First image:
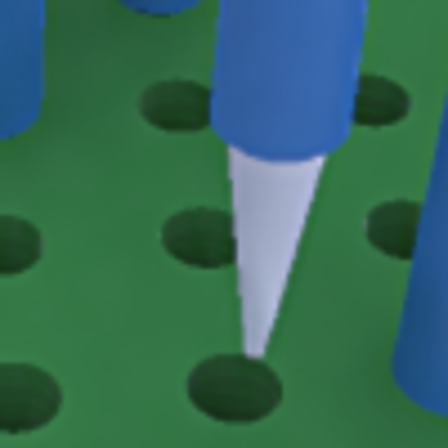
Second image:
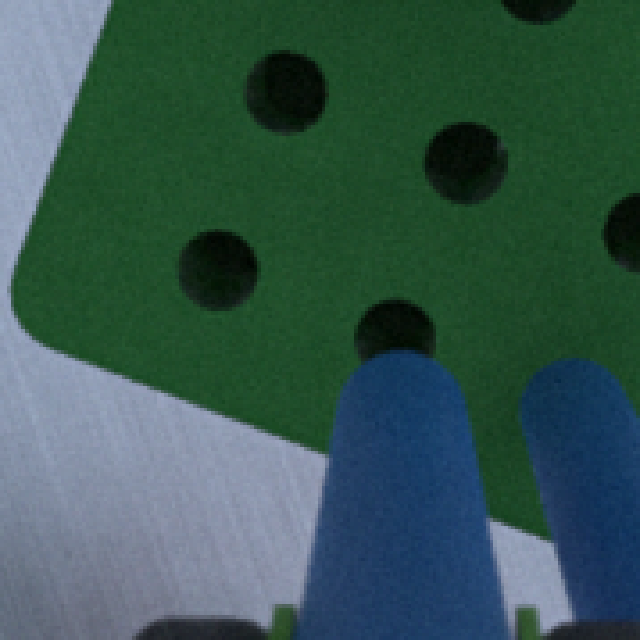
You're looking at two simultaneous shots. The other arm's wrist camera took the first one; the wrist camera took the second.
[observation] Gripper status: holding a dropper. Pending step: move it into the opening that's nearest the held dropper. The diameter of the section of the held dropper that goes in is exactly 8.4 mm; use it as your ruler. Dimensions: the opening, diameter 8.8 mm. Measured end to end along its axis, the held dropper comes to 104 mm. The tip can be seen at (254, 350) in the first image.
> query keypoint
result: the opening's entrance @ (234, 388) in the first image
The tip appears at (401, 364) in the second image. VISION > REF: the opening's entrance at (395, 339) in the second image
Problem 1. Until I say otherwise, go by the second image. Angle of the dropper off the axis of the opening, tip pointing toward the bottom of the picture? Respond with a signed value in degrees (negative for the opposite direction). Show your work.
Tip at (401, 364)
50 mm back along its center line: (402, 483)
If it were straight, that would be at (397, 510)
The difference has a component of 27.6 px toward the top of the picture
At about 13.28 px/mm, that's 27.6 / 13.28 = 2.1 mm
Its tail end leans asin(2.1 / 50) = 2° that way, so its tip points toward the bottom of the picture
Final answer: 2
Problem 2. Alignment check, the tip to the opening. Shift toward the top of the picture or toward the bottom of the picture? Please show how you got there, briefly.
Tip at (401, 364), opening at (395, 339)
Gap along the axis ≈ 6.0 mm
Pushed straight in, it lands at (401, 352)
Its miss has a component of 12.6 px toward the bottom of the picture
Scale that way ≈ 9.23 px/mm
Offset = 12.6 / 9.23 = 1.4 mm
Final answer: up
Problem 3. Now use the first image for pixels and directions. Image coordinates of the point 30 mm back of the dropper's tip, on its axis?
(284, 77)
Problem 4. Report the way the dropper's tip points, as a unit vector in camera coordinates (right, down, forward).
[-0.01, 0.73, 0.68]
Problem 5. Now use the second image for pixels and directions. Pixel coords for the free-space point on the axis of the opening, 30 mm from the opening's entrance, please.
(392, 407)
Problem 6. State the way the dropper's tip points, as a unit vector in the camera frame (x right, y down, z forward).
[0.02, -0.09, 1.00]
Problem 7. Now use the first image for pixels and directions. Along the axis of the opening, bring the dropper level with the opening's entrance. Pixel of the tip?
(248, 395)
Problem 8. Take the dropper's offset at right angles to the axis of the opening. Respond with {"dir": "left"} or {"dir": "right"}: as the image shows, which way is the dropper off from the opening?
{"dir": "right"}
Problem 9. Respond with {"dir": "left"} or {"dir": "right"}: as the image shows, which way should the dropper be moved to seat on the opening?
{"dir": "left"}
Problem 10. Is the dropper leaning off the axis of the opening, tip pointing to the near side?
yes
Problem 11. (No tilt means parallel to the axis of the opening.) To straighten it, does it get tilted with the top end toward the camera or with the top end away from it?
Top toward
